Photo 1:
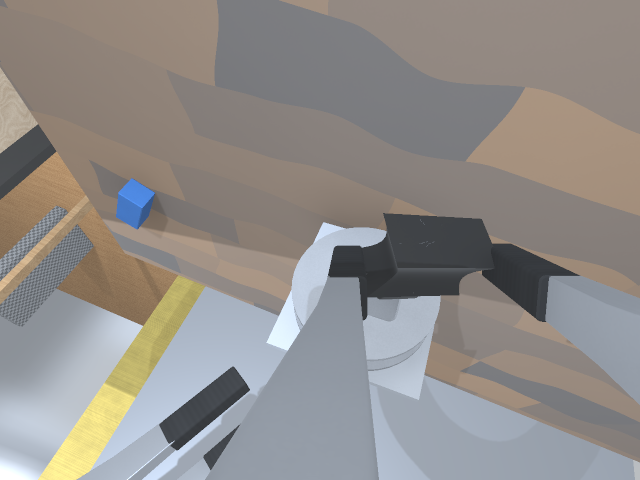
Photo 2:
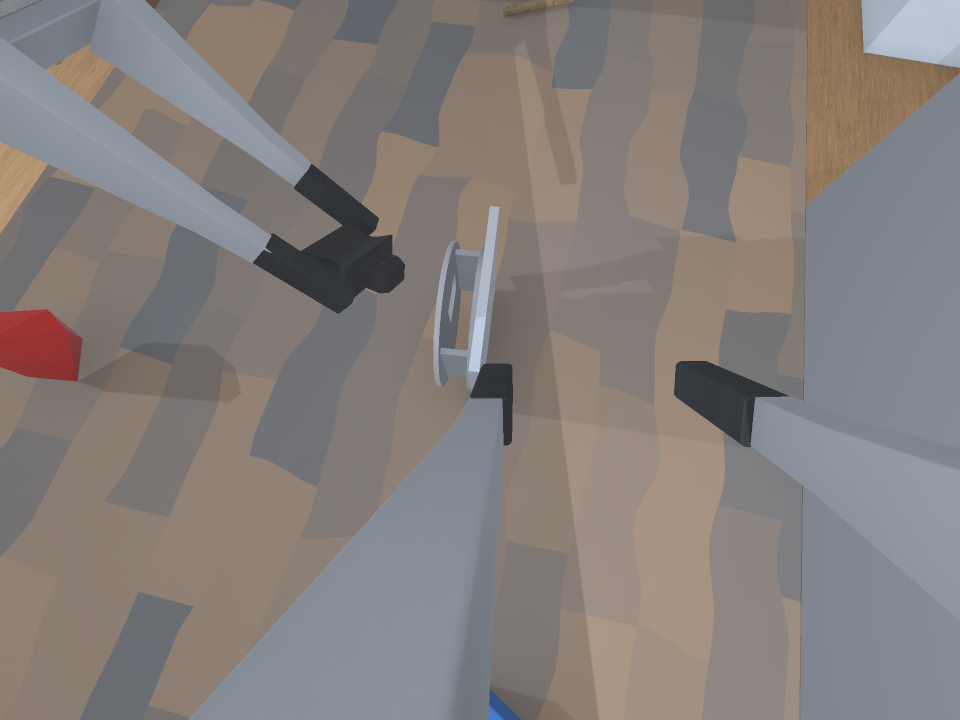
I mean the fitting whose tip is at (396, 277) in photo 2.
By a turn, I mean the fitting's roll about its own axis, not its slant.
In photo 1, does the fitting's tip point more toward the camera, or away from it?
Away
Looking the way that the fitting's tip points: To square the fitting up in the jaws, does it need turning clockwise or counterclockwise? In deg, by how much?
Clockwise, 10 deg
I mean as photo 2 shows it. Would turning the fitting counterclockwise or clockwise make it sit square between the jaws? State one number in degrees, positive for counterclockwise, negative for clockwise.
10
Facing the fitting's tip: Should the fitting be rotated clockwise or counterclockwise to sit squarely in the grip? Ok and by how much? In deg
Counterclockwise, 10 deg
